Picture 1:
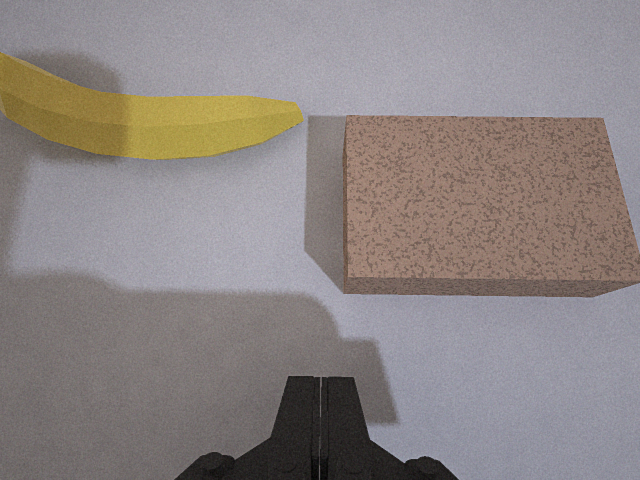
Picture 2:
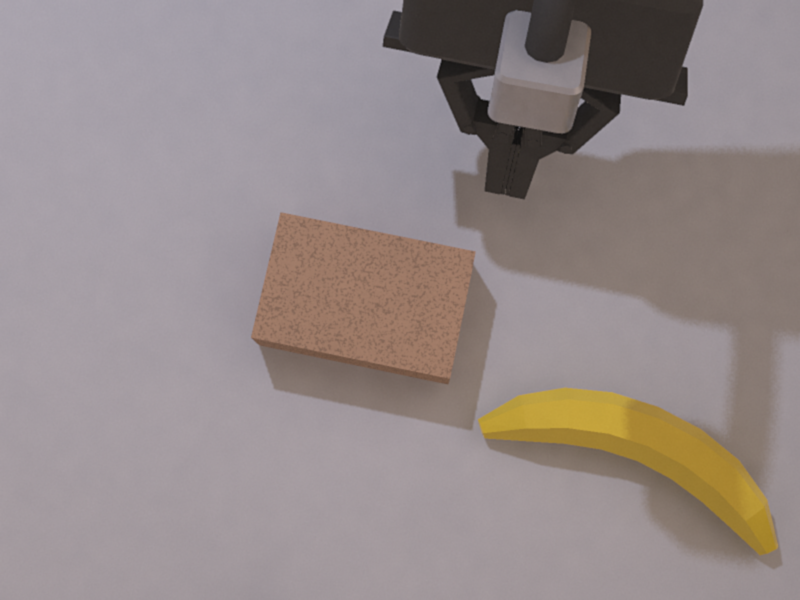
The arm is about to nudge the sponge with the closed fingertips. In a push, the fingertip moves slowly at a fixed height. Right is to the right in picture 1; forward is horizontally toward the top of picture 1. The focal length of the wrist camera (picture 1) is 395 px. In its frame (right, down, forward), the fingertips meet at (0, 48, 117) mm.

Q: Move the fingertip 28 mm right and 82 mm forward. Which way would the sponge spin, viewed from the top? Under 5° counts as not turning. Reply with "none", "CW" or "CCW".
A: CW

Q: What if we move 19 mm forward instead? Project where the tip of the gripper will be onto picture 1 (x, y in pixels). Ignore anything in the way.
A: (320, 336)
